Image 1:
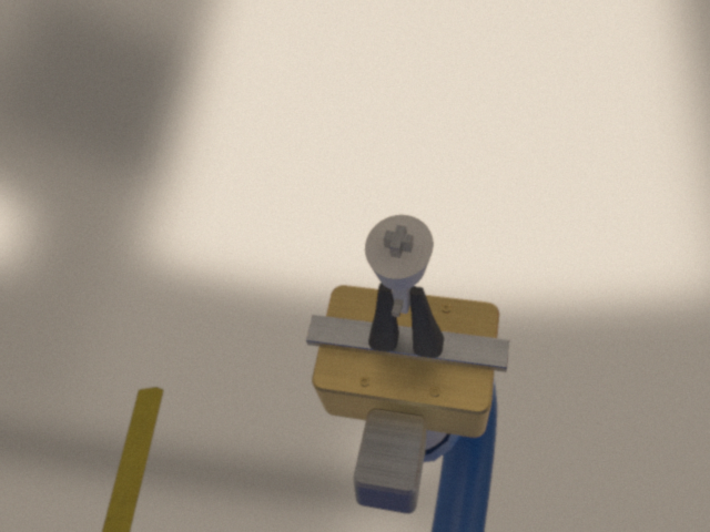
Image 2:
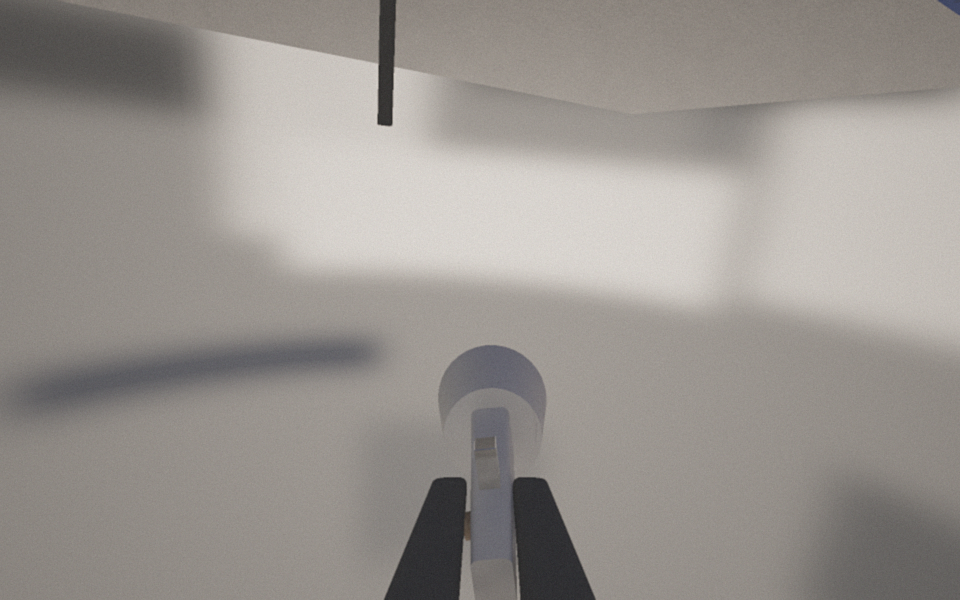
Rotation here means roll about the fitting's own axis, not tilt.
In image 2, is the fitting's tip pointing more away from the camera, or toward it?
Away
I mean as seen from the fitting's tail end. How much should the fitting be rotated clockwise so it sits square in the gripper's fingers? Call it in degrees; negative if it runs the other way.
6
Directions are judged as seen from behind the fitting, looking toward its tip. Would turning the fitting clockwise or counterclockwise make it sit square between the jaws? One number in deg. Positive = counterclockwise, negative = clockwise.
-6
